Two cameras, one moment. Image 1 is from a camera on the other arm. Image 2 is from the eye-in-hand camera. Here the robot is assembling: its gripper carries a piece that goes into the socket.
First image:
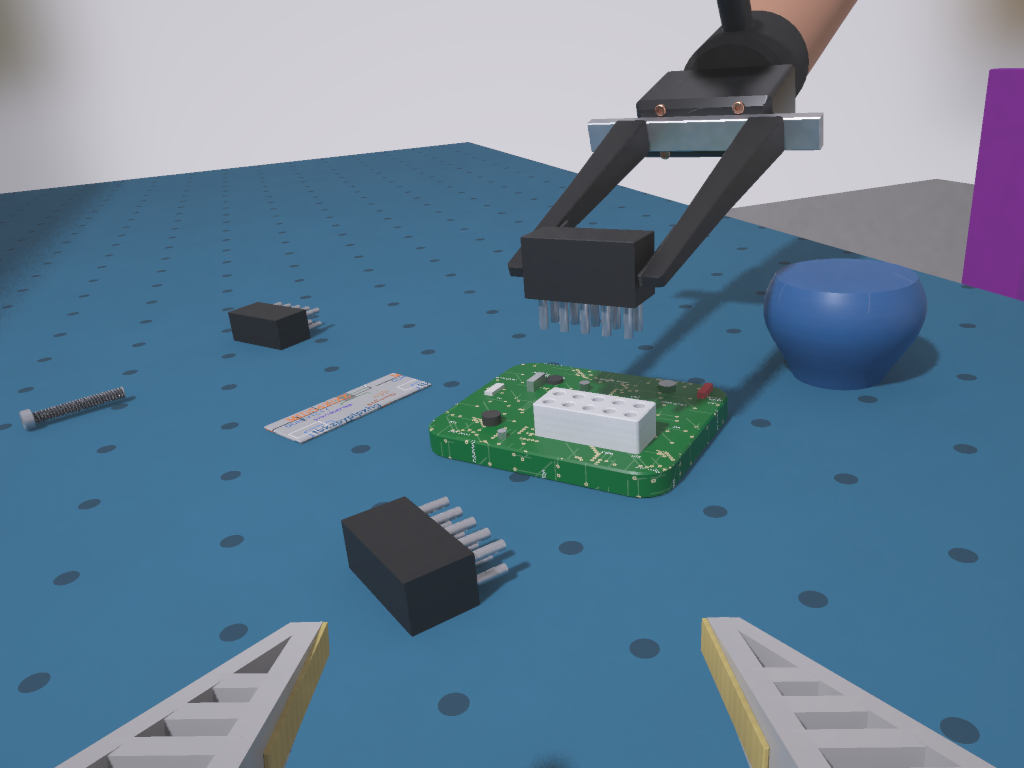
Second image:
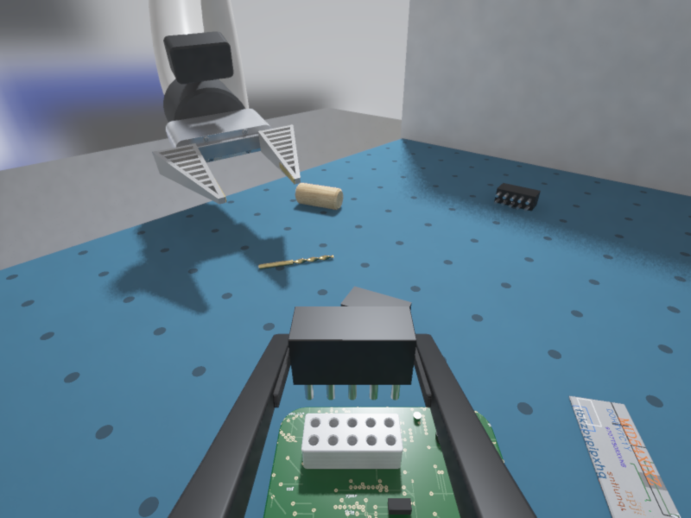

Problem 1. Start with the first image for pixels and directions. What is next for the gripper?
It's lined up and straight, so guide it straight in.
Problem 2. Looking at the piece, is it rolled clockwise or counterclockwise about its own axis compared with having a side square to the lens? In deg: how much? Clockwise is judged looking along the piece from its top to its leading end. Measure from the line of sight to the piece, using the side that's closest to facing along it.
Clockwise, 26°
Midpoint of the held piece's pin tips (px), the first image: (590, 329)
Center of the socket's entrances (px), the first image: (593, 402)
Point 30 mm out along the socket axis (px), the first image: (590, 323)
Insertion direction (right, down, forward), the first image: [0.07, 0.92, 0.37]
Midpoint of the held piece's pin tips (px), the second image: (352, 387)
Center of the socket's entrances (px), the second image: (352, 431)
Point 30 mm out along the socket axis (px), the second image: (352, 383)
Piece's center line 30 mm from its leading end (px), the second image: (352, 329)
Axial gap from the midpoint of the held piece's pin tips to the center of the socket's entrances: 27.8 mm
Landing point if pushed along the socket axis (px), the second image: (352, 431)
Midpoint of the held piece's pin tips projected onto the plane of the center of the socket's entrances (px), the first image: (593, 402)
